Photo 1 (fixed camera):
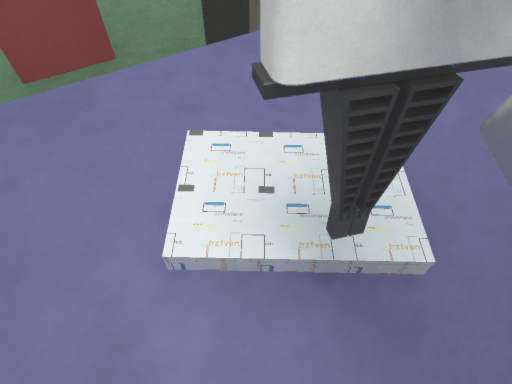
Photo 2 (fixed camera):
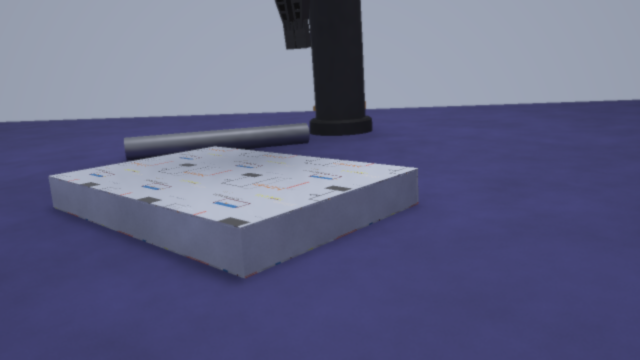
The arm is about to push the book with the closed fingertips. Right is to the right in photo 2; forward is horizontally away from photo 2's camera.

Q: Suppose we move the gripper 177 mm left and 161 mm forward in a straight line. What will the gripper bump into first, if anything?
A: Nothing
